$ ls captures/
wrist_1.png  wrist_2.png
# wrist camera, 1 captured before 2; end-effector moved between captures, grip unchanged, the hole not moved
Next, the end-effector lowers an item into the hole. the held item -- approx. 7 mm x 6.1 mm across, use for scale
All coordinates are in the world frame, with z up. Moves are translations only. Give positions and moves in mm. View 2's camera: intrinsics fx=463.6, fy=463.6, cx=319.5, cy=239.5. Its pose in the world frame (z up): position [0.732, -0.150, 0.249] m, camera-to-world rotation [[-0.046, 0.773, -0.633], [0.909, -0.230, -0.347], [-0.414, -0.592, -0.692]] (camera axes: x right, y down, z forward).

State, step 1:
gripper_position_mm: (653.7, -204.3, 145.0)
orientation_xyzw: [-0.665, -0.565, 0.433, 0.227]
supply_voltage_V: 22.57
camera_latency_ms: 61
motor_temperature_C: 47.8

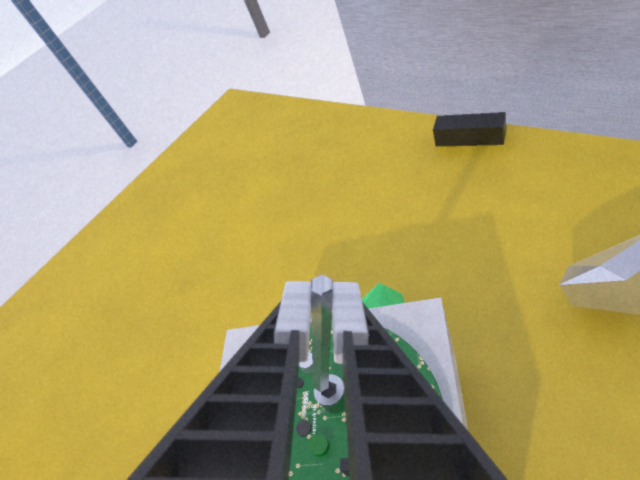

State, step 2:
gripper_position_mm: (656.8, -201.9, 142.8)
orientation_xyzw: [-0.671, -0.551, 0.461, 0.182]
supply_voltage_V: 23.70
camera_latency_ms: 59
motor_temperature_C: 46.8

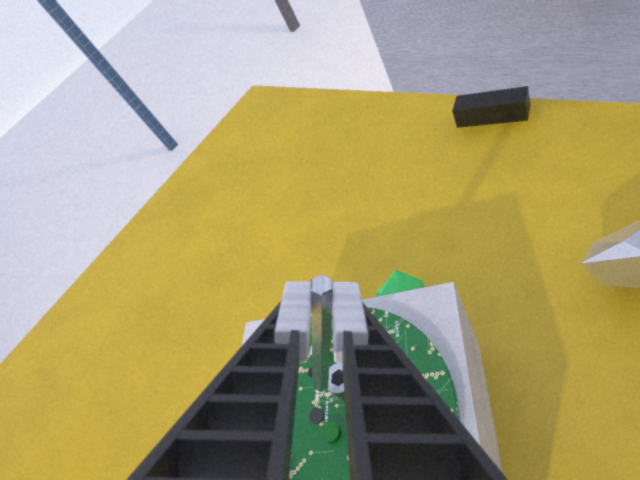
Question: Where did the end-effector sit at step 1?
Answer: (653.7, -204.3, 145.0)

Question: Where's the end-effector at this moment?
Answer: (656.8, -201.9, 142.8)

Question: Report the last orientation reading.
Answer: [-0.671, -0.551, 0.461, 0.182]
